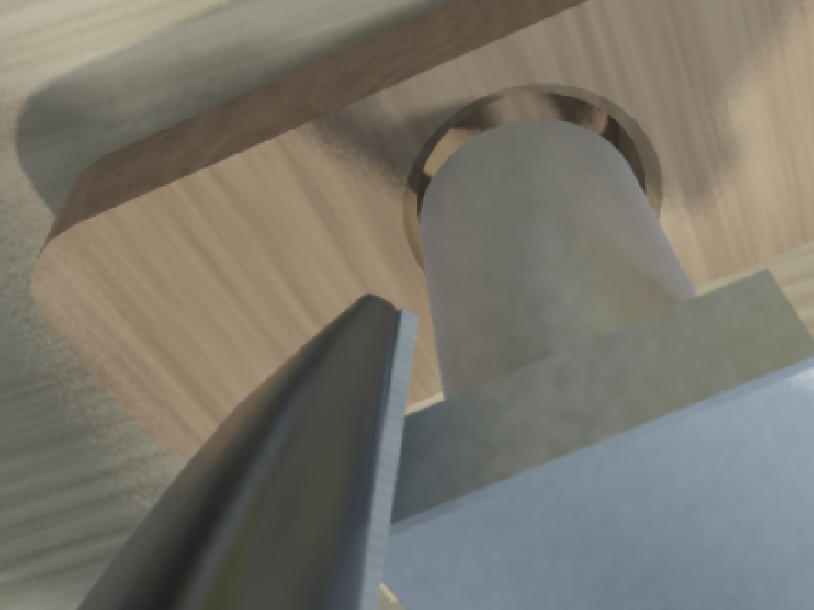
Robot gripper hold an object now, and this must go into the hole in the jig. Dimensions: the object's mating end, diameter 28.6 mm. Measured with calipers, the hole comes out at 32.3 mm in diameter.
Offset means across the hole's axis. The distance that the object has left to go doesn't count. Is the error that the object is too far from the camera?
No
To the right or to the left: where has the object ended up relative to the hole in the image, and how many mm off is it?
To the left, 1 mm
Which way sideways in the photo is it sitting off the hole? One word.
left
